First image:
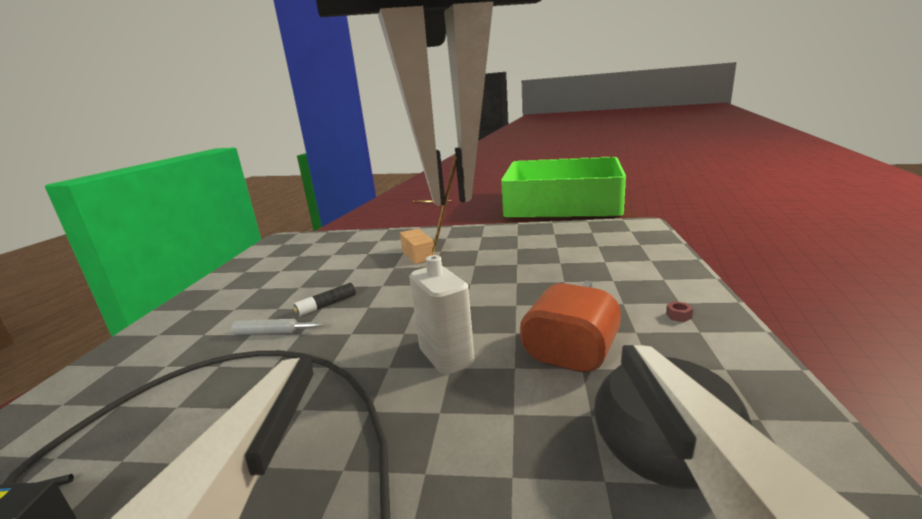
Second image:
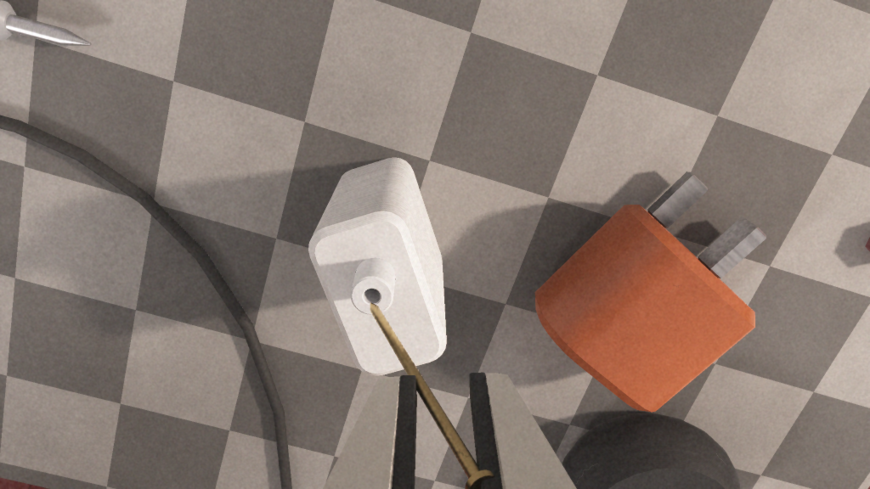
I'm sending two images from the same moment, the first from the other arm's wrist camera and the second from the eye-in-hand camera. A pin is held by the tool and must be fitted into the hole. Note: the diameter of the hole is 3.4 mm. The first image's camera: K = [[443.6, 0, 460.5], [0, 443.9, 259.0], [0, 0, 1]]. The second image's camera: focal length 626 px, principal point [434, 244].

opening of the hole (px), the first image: [433, 257]
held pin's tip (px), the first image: [432, 254]
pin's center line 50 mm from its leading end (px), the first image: [454, 162]
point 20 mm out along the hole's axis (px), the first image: [428, 222]
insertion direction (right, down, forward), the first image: [0.08, 0.92, 0.38]
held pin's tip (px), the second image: [370, 303]
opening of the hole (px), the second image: [371, 296]
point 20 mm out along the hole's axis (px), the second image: [361, 349]
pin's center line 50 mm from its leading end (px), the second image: [473, 471]
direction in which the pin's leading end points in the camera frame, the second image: [-0.34, -0.33, 0.88]
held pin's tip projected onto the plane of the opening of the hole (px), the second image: [371, 298]
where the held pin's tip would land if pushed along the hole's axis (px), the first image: [433, 258]
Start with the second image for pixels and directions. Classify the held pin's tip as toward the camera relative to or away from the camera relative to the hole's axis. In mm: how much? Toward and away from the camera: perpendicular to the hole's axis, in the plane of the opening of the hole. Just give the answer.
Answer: away, 0.3 mm
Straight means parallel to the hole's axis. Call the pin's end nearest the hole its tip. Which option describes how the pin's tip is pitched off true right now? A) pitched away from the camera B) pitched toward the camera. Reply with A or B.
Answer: A
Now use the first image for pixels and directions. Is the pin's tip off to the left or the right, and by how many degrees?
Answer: The left, 19°
